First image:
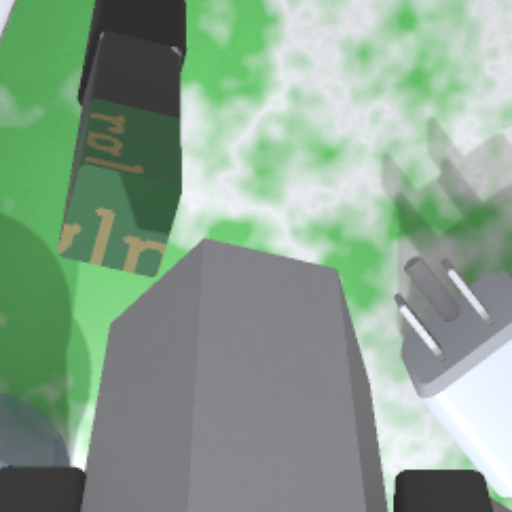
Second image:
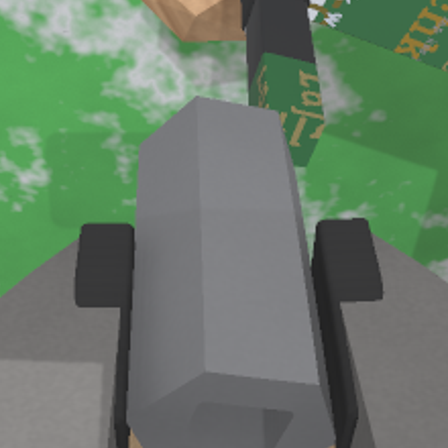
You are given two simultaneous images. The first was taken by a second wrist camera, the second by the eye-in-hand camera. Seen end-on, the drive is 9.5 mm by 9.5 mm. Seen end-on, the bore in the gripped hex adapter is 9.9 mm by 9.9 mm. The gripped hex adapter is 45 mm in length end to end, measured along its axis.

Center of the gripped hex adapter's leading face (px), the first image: x=240, y=351
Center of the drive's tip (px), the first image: x=119, y=221
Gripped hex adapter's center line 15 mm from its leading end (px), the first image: x=239, y=468
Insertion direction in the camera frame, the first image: [-0.05, -0.26, 0.96]
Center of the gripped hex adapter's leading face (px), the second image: x=218, y=157
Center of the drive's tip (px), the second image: x=287, y=139
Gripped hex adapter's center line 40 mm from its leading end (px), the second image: x=232, y=395
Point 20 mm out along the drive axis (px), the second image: x=294, y=231
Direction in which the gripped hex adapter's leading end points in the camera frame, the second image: [0.03, -0.53, 0.85]
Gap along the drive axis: 12 mm
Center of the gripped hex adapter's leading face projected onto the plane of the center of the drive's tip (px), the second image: x=219, y=106
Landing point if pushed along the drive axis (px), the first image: x=235, y=280
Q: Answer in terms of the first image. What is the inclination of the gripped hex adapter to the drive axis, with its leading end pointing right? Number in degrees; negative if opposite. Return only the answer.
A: 3
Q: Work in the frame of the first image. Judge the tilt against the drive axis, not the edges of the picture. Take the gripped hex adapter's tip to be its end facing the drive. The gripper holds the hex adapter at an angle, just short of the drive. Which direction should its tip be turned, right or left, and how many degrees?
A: Left, 3 degrees
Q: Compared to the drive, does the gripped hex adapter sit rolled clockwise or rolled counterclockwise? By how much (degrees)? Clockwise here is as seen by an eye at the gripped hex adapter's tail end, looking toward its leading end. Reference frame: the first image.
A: Counterclockwise, 1 degree
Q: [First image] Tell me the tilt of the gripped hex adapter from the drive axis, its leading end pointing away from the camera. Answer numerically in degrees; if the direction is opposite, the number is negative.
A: -1
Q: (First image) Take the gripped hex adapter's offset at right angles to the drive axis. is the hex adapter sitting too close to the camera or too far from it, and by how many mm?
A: too far from the camera, 6 mm
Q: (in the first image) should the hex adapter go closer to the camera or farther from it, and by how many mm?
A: closer to the camera, 6 mm
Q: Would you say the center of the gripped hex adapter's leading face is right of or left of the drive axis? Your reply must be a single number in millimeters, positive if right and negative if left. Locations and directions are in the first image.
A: 11
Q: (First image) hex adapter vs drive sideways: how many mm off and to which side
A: 11 mm, right
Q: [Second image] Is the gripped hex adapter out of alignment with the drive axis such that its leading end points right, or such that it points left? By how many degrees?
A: Left, 3 degrees
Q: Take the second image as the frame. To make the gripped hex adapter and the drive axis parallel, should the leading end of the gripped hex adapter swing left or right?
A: Right
